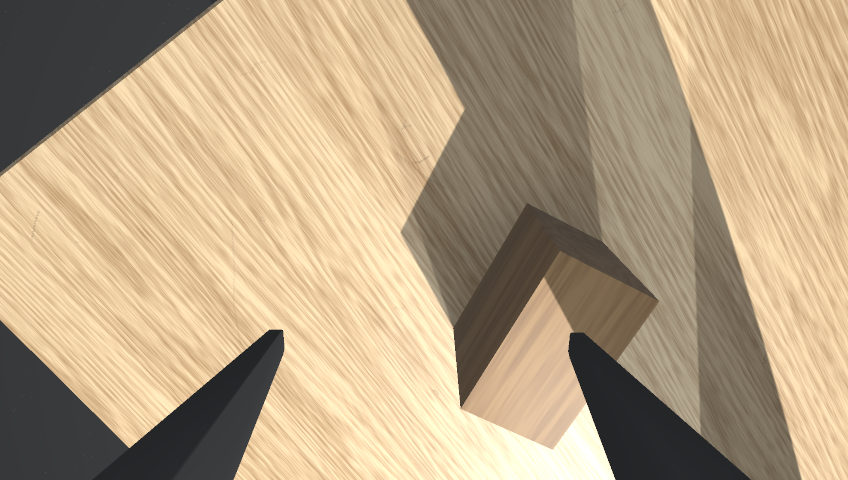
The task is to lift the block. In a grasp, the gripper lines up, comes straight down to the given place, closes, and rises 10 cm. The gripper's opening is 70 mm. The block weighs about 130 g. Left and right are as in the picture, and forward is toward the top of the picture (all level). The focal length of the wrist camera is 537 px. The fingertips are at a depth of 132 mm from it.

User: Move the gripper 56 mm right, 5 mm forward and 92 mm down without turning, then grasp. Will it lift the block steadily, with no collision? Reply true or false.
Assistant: false

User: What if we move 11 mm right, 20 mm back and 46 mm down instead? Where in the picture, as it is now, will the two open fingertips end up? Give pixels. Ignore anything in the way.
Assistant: (354, 326) and (561, 328)

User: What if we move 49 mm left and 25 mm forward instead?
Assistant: (64, 244) and (366, 246)
